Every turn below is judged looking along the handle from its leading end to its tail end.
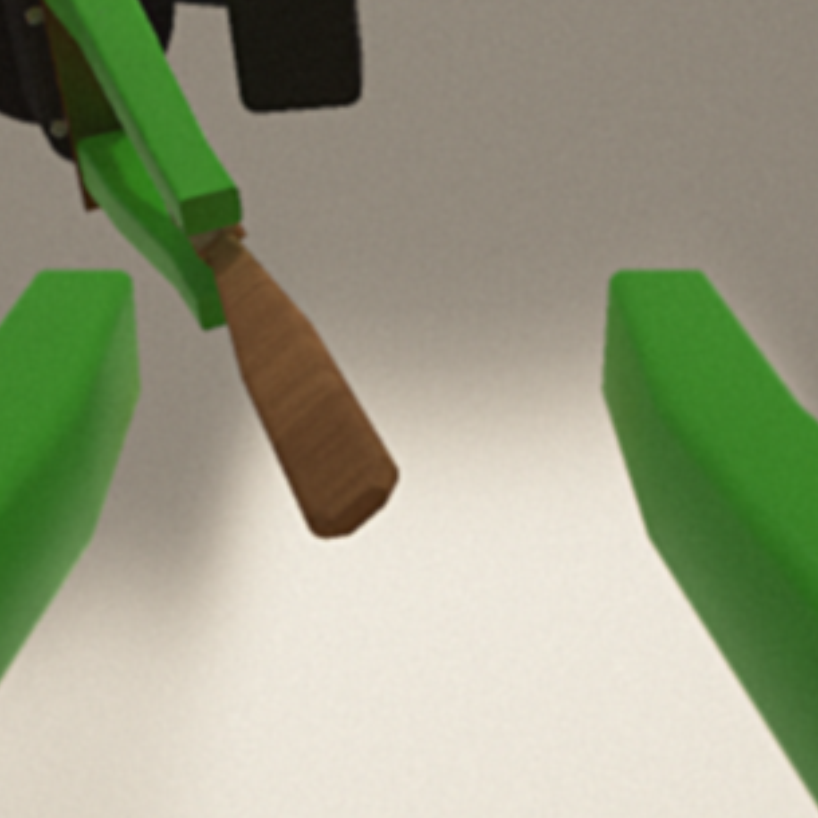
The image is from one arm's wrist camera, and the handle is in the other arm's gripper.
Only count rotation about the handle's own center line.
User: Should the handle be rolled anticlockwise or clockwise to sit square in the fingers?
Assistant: Clockwise

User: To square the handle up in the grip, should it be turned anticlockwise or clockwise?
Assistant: Clockwise
